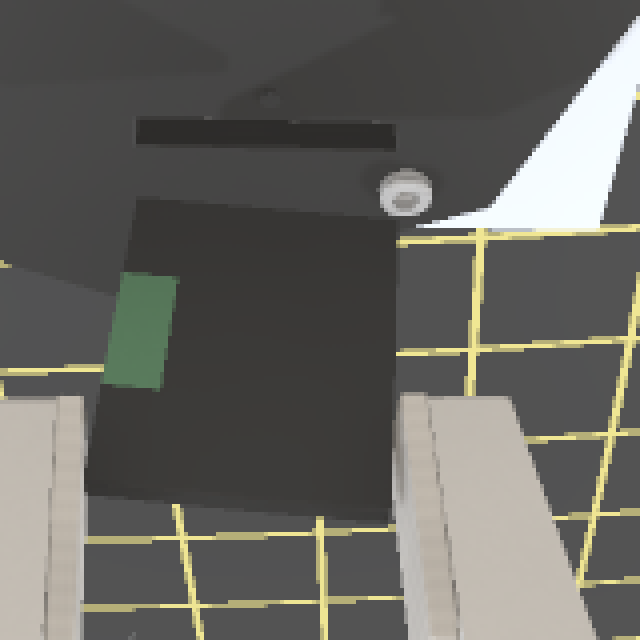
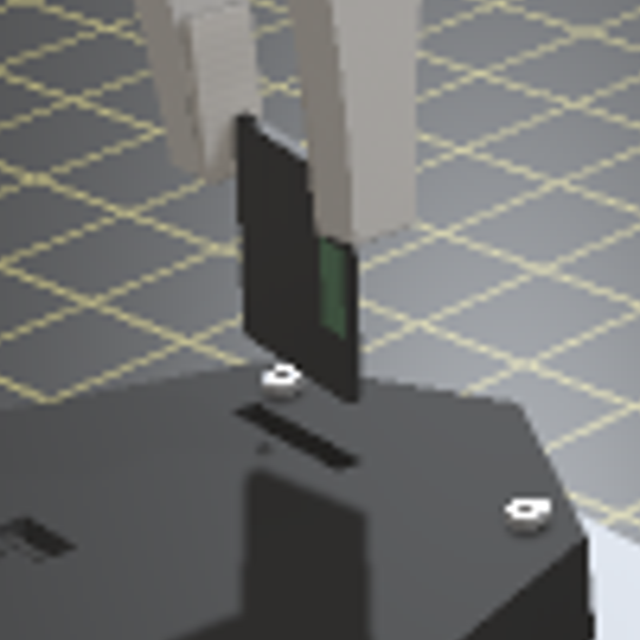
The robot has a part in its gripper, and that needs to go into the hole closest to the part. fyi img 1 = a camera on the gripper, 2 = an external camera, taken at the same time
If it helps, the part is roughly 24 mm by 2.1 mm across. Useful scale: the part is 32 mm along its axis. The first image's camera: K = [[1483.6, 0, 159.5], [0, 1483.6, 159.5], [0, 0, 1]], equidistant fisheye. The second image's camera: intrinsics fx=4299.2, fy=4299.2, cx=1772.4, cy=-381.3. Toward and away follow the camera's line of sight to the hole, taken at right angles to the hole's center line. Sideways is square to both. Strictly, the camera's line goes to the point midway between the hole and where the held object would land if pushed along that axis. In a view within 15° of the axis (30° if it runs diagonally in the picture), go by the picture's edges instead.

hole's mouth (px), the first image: (267, 135)
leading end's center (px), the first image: (267, 214)
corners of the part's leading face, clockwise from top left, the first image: (137, 195), (398, 218), (395, 234), (137, 211)
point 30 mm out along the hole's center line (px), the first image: (274, 382)
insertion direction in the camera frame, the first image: [0.03, -0.68, 0.73]
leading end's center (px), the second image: (302, 368)
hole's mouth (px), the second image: (296, 436)
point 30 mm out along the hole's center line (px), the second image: (275, 222)
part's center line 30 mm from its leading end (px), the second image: (293, 159)
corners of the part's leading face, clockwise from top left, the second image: (244, 336), (258, 330), (362, 400), (348, 406)
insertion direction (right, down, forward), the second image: [-0.01, 0.96, 0.28]
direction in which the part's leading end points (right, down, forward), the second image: [-0.08, 0.94, 0.34]
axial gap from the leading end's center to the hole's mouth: 9.1 mm
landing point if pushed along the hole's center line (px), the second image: (309, 431)
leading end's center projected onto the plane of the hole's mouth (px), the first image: (265, 148)

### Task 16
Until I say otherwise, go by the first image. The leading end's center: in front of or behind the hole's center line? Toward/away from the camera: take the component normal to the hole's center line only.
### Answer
behind

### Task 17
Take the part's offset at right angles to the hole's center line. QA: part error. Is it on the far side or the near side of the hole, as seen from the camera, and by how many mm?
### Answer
Far side, 1.7 mm

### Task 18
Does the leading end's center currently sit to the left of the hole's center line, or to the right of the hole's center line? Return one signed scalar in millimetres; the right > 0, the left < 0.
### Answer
-0.3

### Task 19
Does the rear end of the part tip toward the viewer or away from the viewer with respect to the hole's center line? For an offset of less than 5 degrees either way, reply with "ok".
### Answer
ok

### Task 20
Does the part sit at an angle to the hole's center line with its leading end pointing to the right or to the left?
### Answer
right

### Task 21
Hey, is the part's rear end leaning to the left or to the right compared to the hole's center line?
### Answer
left
